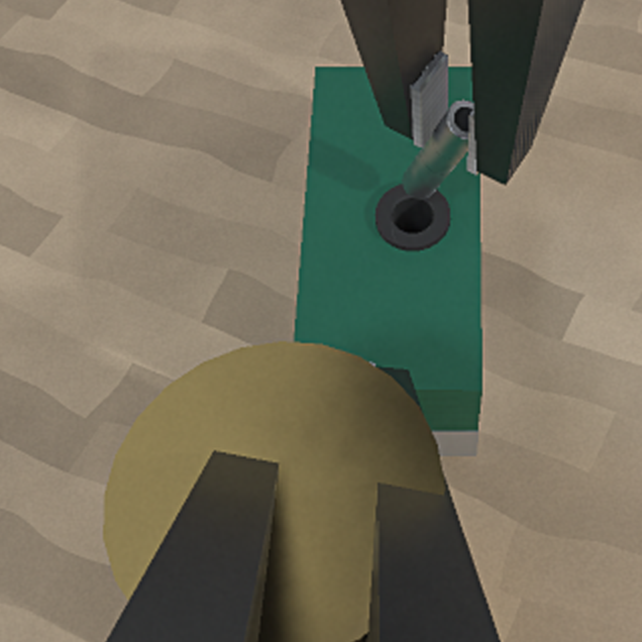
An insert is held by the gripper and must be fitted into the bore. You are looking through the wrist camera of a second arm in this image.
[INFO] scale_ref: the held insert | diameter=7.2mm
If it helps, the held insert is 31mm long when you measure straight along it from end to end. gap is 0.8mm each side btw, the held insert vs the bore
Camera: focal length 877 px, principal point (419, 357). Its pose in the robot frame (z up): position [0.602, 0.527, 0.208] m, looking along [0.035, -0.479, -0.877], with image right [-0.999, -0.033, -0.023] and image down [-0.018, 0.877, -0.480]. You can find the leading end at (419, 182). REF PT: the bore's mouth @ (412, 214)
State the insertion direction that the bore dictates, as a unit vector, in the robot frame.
[0.00, -0.10, -0.99]

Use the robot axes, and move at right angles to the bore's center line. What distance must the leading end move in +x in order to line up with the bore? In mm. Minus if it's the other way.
+1

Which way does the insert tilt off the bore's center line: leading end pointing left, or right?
left

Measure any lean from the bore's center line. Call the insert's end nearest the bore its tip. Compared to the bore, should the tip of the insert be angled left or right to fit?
Right.

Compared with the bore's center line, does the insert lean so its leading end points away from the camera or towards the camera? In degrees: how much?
away, 13.8 degrees

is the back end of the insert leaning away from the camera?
no

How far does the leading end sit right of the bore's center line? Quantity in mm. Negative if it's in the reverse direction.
+2

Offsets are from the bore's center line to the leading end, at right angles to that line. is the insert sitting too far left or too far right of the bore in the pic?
too far right

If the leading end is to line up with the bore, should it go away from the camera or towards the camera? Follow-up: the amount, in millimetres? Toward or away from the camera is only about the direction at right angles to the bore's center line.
towards, 3 mm

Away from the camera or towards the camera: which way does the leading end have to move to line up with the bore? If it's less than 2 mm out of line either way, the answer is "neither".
towards

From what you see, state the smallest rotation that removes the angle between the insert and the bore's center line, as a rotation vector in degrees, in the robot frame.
[12, 17, -2]

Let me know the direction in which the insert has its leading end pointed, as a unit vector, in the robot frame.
[0.30, -0.30, -0.91]
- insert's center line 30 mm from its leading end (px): (465, 120)
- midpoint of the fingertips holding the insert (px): (457, 142)
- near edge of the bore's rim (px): (413, 232)
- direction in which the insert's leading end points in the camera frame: [-0.27, 0.16, 0.95]
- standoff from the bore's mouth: 8 mm
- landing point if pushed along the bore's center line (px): (419, 203)
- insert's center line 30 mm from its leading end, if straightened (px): (414, 83)
